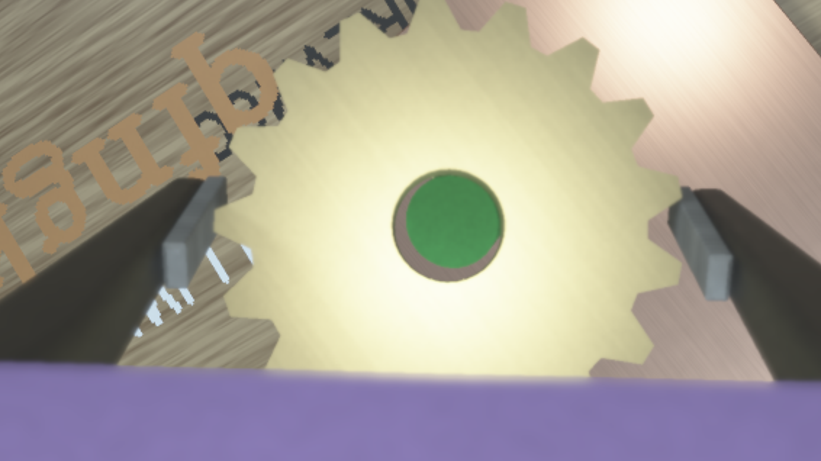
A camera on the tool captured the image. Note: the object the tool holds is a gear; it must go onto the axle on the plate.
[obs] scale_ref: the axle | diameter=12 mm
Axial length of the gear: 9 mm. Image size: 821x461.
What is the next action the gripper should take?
Tilt the gear's back end 11° to the left and 13° toward the bottom of the picture, pivoting on its leading end. Move the gear 2.3 mm to the left and 2.1 mm toward the bottom of the picture. Then guide it straight on.
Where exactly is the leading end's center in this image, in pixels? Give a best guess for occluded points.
[448, 228]
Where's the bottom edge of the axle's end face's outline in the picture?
[451, 268]
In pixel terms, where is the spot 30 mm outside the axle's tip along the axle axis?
[396, 275]
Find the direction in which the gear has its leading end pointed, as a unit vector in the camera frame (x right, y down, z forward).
[0.02, 0.09, 1.00]
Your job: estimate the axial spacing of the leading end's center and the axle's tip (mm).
14.4
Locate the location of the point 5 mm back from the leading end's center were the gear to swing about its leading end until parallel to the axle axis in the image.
[439, 236]
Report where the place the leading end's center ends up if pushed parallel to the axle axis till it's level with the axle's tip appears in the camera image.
[469, 206]
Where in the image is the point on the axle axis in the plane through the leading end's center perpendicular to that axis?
[428, 244]
